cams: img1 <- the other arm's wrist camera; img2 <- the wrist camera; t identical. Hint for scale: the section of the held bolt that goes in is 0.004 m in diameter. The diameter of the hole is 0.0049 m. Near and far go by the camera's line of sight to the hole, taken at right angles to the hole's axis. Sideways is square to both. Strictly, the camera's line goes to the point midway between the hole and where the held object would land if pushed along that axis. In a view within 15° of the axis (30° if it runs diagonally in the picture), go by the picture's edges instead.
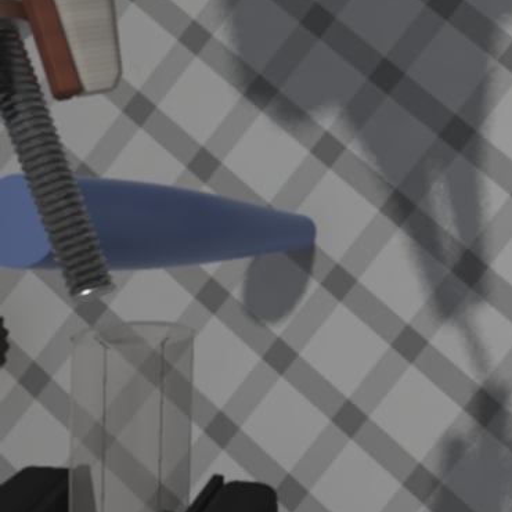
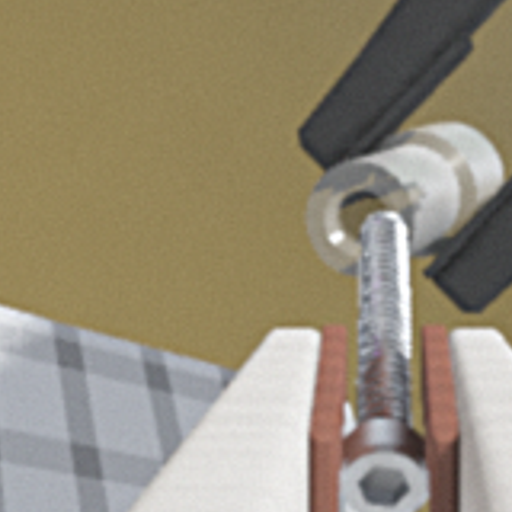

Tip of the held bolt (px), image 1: (94, 295)
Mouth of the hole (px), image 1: (134, 334)
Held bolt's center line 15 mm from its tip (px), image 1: (39, 149)
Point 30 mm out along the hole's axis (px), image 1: (141, 18)
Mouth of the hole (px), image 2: (359, 218)
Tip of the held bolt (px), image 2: (384, 230)
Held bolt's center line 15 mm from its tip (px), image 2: (384, 340)
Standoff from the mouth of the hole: 4.0 mm
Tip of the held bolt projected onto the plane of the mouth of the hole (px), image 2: (395, 224)
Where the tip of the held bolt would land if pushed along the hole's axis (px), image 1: (93, 337)

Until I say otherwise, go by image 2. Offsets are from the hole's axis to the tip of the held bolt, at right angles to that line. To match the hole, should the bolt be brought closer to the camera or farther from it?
Farther

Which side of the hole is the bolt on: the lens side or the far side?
the lens side

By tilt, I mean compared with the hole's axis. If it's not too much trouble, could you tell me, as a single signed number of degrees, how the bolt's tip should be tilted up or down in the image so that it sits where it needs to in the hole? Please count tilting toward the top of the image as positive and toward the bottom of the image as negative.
-28.8°

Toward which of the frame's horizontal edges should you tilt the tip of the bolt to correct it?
Toward the bottom edge

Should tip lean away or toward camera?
toward

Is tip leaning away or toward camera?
away
